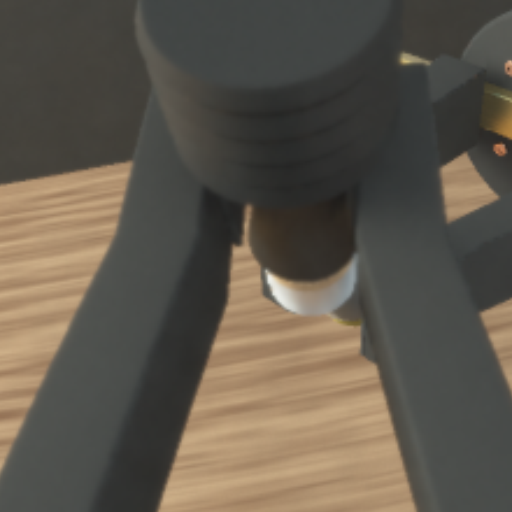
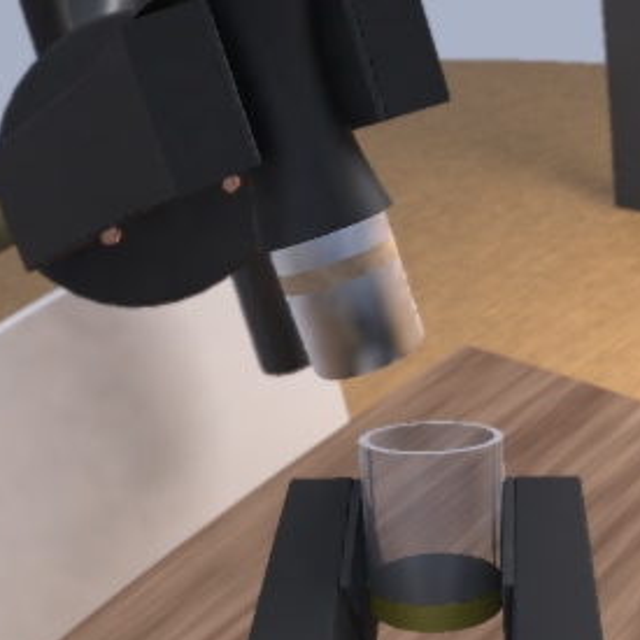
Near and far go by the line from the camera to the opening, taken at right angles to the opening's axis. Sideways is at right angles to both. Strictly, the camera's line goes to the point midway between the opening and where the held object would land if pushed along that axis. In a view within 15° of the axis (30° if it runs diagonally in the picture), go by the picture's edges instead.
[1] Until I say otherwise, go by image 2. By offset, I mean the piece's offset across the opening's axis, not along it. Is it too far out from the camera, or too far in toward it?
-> Too far out from the camera, 9 mm.
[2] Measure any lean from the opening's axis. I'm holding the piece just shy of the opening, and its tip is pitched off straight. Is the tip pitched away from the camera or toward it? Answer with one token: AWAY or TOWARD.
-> AWAY
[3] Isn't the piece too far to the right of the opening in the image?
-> No
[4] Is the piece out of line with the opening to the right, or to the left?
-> left
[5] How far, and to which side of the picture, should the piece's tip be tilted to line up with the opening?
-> 16° to the left
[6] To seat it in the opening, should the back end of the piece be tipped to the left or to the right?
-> right
